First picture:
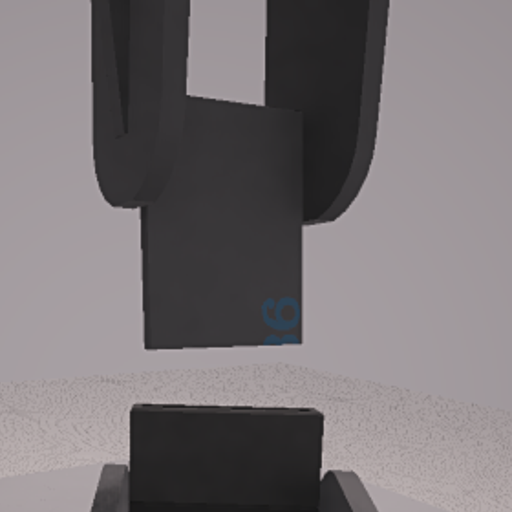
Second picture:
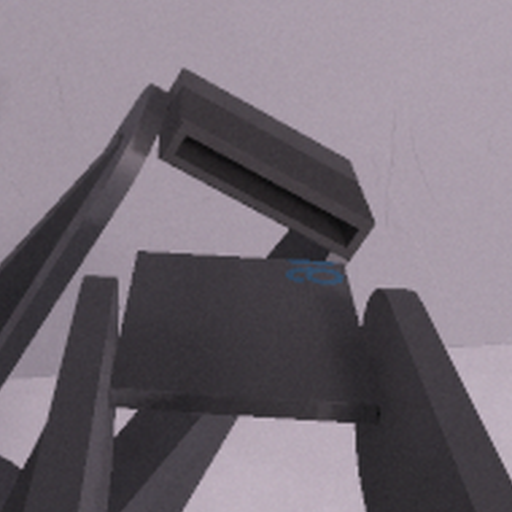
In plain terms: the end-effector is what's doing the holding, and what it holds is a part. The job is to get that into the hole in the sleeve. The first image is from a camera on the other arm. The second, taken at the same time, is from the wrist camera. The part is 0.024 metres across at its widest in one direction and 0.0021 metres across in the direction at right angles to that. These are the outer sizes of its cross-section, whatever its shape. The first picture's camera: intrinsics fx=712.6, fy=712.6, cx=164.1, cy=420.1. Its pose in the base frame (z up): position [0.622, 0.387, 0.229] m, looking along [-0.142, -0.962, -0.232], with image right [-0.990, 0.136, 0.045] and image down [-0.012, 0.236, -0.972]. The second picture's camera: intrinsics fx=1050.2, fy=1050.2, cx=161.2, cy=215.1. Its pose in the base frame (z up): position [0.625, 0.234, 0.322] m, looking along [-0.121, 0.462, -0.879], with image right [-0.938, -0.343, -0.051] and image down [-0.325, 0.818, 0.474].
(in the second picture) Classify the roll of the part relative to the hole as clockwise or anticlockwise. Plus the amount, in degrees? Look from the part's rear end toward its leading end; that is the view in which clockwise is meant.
Anticlockwise, 27.3°

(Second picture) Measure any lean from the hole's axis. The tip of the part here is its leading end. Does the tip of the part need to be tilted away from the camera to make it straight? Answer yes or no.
no

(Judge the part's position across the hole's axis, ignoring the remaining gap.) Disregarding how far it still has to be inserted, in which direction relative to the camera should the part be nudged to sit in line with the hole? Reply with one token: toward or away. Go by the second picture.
toward

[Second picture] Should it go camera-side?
Yes.

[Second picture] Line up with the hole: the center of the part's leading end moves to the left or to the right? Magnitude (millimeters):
Right, 4.5 mm

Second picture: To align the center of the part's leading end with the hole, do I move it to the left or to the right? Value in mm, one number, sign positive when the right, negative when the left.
+4.5

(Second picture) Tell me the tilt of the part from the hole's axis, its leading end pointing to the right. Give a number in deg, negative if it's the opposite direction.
+1.5
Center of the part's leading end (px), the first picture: x=227, y=347
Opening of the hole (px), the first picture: x=225, y=407
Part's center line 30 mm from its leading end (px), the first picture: x=223, y=118
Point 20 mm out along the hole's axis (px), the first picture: x=231, y=269
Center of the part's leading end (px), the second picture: x=239, y=264
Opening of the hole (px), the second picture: x=268, y=192
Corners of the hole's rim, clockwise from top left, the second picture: x=186, y=134, x=359, y=229, x=346, y=248, x=173, y=154
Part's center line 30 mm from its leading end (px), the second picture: x=242, y=395
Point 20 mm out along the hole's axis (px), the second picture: x=280, y=263
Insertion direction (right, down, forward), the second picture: [0.03, -0.39, 0.92]
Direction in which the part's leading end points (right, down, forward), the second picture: [0.06, -0.35, 0.93]
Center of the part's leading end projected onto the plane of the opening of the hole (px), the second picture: x=236, y=232
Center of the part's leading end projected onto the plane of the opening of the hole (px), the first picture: x=224, y=413
